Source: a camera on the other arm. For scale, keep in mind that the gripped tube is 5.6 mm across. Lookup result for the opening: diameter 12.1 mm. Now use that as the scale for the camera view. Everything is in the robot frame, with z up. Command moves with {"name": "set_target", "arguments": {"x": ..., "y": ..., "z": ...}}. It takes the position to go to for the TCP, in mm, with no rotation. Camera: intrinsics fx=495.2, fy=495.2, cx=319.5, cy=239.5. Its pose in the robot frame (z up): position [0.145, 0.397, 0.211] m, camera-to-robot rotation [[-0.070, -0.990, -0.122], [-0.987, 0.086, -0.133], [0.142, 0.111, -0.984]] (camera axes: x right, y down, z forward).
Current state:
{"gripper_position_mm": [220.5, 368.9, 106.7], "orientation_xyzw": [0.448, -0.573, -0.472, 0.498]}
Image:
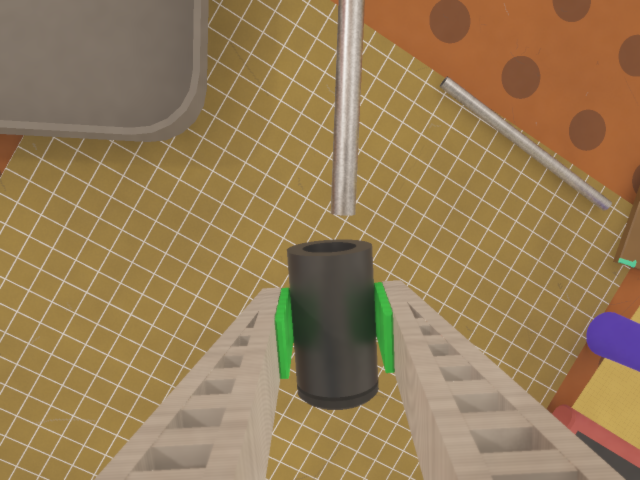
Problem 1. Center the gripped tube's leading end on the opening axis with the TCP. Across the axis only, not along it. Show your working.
Now at [220.5, 368.9, 106.7]
Move by [-0.2, 4.1, 3.2]
x: 220.5 - 0.2 = 220.3
y: 368.9 + 4.1 = 373.0
z: 106.7 + 3.2 = 109.9
=> {"name": "set_target", "arguments": {"x": 220.3, "y": 373.0, "z": 109.9}}
